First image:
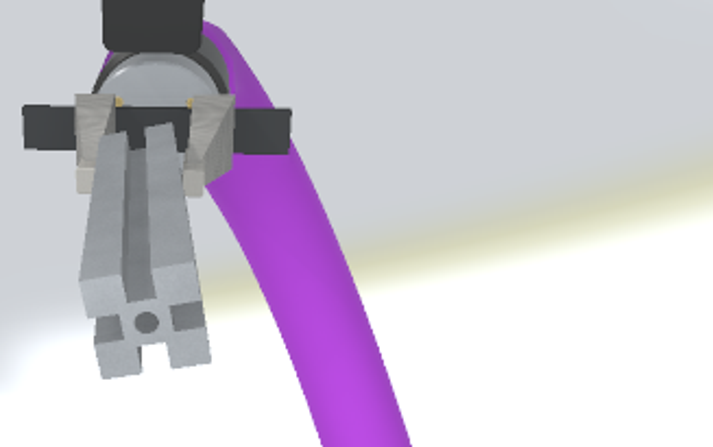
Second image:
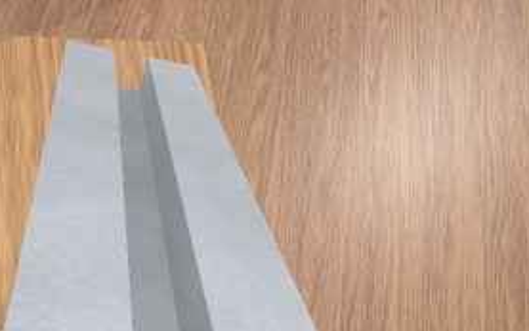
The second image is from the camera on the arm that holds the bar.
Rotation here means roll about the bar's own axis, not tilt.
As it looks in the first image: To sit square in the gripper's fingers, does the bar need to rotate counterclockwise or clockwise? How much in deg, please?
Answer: 11° clockwise
